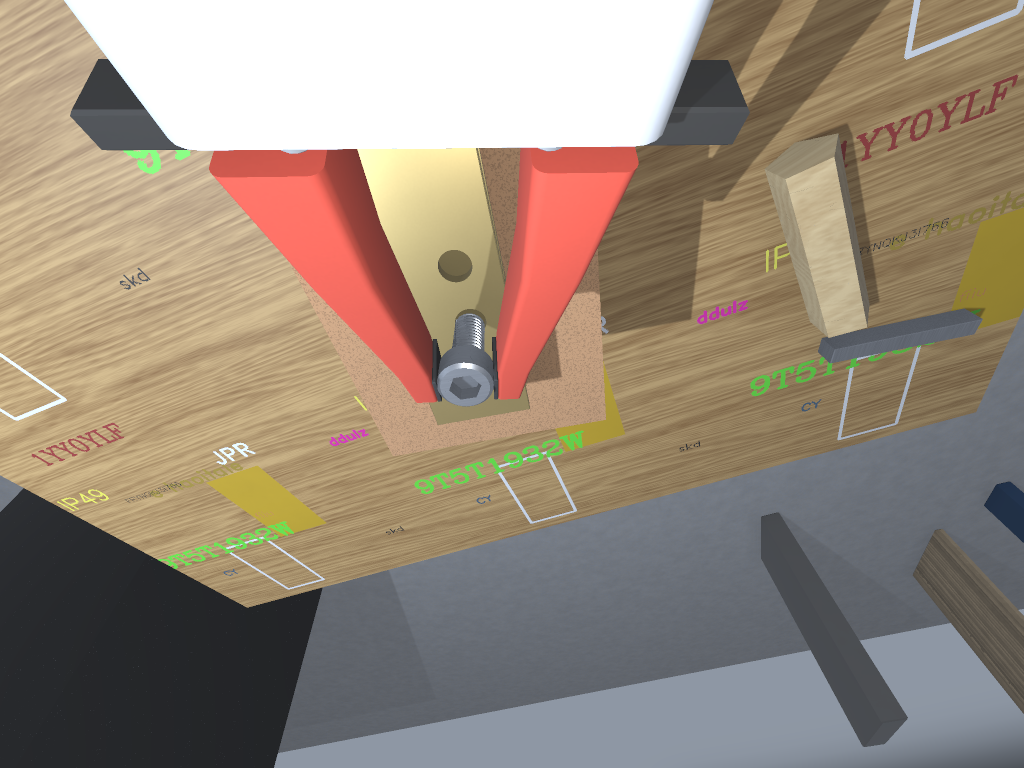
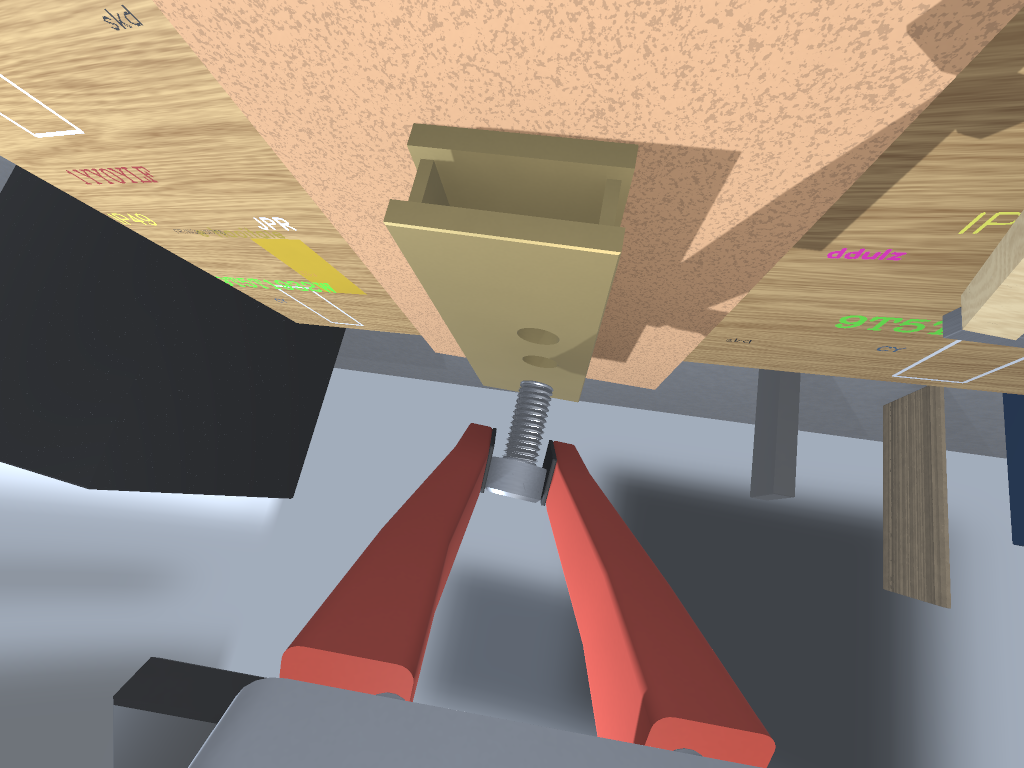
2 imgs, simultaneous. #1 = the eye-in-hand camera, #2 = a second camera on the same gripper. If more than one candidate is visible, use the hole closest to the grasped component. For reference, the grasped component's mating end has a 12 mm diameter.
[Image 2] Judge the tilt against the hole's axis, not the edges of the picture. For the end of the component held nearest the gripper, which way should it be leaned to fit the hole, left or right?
right
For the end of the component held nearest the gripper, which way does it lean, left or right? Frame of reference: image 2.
left
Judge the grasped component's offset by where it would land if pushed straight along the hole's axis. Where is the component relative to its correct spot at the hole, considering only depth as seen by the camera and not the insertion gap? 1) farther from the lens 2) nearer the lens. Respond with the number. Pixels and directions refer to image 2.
2
